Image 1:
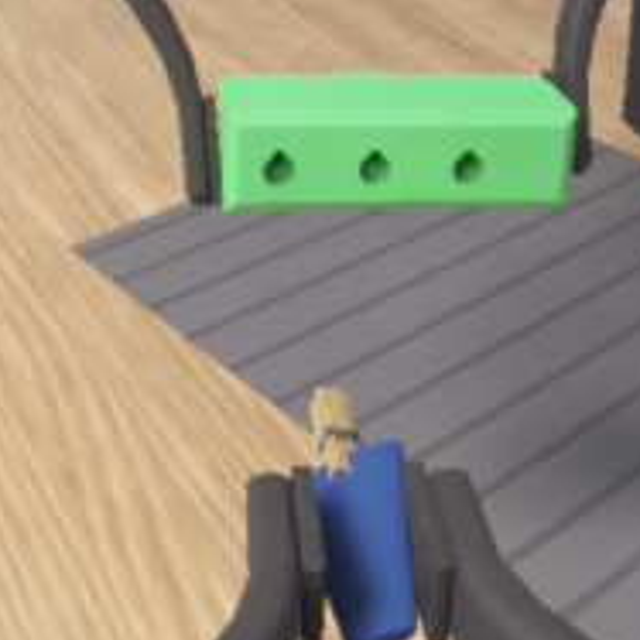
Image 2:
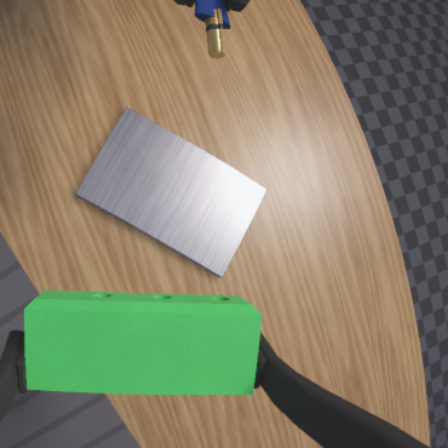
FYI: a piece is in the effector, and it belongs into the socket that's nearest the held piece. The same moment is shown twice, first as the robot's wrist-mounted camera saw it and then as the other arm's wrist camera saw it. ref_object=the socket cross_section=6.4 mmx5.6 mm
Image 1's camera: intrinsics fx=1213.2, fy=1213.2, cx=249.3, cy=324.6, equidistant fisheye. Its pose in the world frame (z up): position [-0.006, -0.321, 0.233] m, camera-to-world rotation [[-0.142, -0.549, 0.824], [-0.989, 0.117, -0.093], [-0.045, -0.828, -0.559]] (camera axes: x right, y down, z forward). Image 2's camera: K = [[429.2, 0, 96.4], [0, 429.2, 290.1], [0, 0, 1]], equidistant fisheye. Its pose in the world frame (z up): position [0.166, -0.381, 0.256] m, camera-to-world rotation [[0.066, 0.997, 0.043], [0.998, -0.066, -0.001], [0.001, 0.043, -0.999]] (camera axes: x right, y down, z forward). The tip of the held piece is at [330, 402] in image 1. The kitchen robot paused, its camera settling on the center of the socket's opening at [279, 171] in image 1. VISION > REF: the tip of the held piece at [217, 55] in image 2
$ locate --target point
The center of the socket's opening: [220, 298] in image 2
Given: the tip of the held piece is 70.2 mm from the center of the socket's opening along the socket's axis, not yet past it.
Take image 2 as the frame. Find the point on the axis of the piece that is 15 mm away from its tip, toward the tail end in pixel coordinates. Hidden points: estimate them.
[212, 14]
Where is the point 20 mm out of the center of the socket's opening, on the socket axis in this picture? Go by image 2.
[223, 225]
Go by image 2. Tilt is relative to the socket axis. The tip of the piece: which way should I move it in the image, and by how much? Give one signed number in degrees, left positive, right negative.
3.1°
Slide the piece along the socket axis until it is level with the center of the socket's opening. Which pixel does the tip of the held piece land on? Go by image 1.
[284, 190]
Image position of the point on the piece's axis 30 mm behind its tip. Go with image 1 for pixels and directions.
[370, 585]
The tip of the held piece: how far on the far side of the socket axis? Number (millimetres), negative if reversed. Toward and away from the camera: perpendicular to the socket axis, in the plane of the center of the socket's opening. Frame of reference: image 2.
3
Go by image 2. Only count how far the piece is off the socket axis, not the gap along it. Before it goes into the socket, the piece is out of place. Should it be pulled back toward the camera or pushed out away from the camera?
Pulled back
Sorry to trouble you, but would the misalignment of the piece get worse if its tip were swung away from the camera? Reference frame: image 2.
No
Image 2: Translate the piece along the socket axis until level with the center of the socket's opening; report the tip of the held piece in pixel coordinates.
[214, 296]
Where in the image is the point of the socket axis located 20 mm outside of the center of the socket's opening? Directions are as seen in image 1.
[288, 215]
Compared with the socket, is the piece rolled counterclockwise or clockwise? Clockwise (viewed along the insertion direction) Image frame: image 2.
Counterclockwise
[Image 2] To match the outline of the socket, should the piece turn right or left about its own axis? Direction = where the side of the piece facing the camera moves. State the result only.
Left
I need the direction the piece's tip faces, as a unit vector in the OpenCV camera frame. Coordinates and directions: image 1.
[-0.08, -0.55, 0.83]
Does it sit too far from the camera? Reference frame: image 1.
Yes.
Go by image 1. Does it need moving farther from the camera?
No.
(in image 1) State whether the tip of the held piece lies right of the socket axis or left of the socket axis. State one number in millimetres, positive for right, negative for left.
0
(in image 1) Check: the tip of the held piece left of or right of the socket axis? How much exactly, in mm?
0 mm
